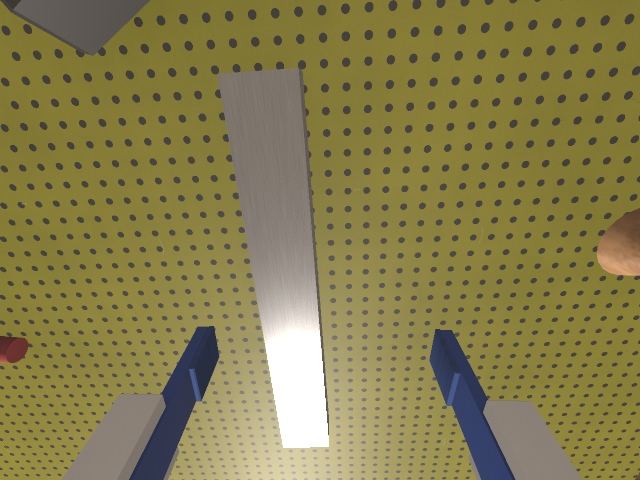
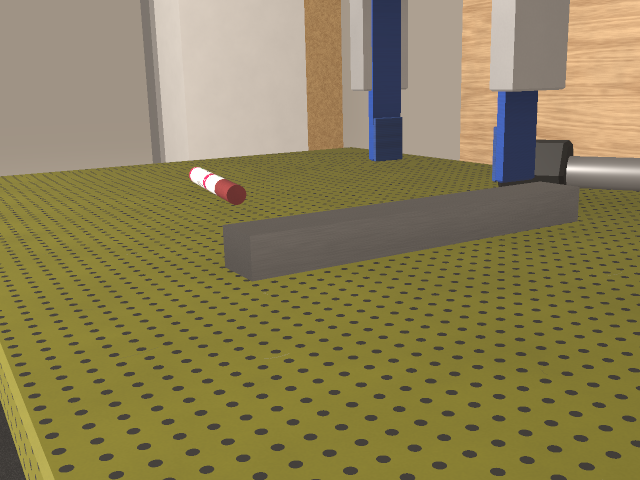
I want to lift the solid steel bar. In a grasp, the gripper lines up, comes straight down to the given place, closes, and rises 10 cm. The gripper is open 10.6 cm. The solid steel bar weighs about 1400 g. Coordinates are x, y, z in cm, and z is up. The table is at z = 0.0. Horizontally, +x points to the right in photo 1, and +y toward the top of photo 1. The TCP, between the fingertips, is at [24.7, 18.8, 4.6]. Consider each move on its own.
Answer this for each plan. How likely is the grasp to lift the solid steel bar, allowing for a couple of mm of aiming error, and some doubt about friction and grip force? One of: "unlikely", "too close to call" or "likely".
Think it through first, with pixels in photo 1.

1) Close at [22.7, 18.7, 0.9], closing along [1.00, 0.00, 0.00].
Open fingertips: [202, 297] and [380, 300]
Their height above the table: 0.9 cm
Way in: clear.
The fingers overlap it by 1.4 cm from their tips.
Width at the pads: 3.3 cm
Once gripped, the pads press on it head-on.
Weight: about 1400 g
Center of mass: [290, 300], 0.1 cm horizontally from the middle of where it's gripped
The pads can hold that.
Answer: likely

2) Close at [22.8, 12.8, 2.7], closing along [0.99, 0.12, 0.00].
Open fingertips: [210, 399] and [378, 388]
Their height above the table: 2.7 cm
Way in: clear.
Between the pads: nothing. They close 0.4 cm short of it.
Answer: unlikely
